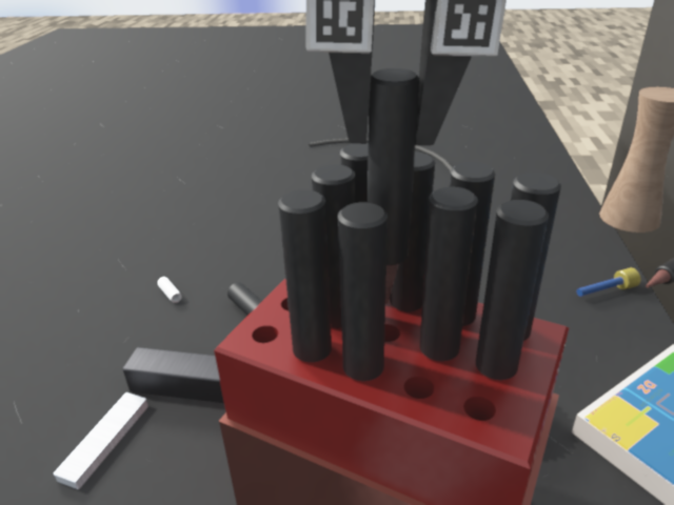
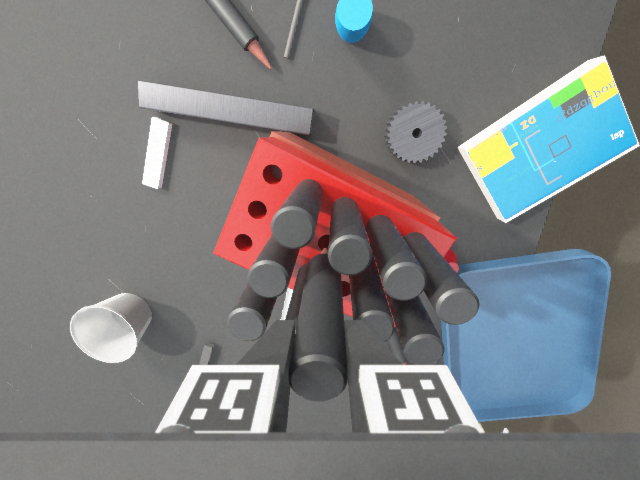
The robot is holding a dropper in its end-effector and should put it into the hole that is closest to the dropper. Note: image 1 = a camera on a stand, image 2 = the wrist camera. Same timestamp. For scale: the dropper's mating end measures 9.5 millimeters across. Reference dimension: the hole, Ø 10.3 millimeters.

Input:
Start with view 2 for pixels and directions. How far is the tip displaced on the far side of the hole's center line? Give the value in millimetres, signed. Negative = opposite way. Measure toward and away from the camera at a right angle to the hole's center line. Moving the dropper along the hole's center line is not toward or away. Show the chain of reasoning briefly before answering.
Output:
View 2: tip at (325, 249), hole at (327, 243)
View 1: tip at (385, 302), hole at (386, 332)
Let g be the gap along the axis, d the offset away from view 2's camera, and s the offset to the right in view 2
s ≈ -0.7 mm
In view 2 it looks 3.2 mm out along the axis: 0.35 g + 0.94 d + 0.01 s = 3.2
In view 1 it looks 11.1 mm out along the axis: 0.75 g - 0.66 d - 0.01 s = 11.1
Solving: g = 13.4 mm, d = -1.6 mm
Final answer: -1.6
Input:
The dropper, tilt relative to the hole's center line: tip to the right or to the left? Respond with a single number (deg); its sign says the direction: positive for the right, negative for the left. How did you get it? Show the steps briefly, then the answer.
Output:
Tip at (325, 249)
50 mm back along its center line: (321, 304)
If it were straight, that would be at (320, 302)
The difference has a component of 1.8 px to the right
At about 2.89 px/mm, that's 1.8 / 2.89 = 0.6 mm
Its rear end leans asin(0.6 / 50) = 1° that way, so its tip points to the left
Final answer: -1
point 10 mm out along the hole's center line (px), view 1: (387, 312)
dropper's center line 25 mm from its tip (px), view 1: (387, 245)
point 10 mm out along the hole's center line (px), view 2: (326, 250)
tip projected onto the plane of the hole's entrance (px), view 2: (325, 240)
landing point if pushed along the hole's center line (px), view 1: (385, 330)
